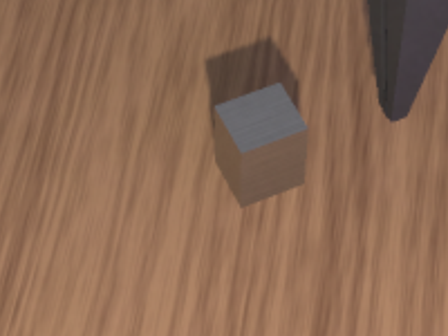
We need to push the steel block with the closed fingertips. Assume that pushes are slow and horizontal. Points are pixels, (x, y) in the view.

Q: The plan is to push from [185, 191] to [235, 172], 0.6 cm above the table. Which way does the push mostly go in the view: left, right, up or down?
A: right

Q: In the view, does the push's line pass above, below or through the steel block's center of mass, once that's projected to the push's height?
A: Through it

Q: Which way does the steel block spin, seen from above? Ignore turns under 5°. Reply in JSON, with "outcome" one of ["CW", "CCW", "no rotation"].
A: {"outcome": "no rotation"}
